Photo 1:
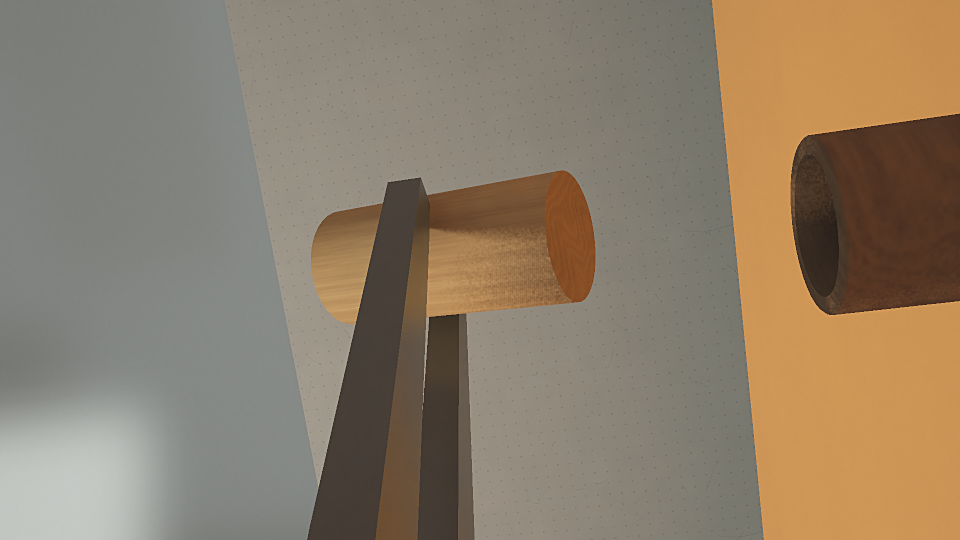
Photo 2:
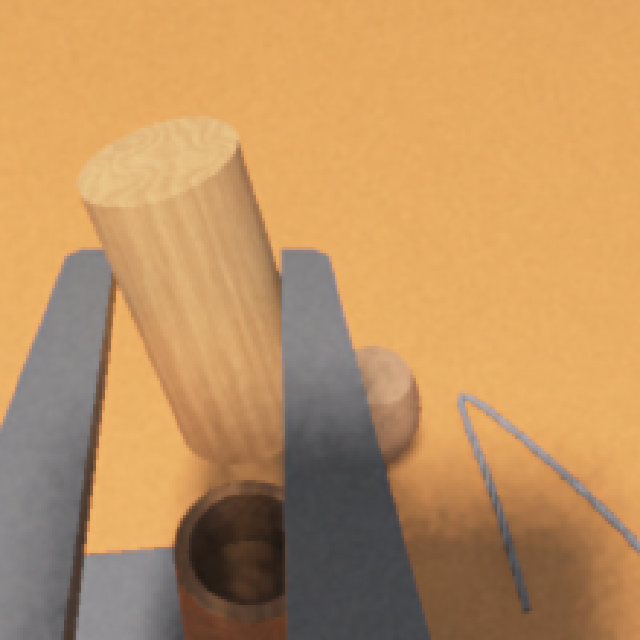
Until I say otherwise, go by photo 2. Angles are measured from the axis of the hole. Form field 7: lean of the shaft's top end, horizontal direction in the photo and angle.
Left, 14.3°
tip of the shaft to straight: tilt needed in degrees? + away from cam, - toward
+13.6°
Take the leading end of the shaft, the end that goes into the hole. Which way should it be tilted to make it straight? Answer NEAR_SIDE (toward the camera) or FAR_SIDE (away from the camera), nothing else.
FAR_SIDE
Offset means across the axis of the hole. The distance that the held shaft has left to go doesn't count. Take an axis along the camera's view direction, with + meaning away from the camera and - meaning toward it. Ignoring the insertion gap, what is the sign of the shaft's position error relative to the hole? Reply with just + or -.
+
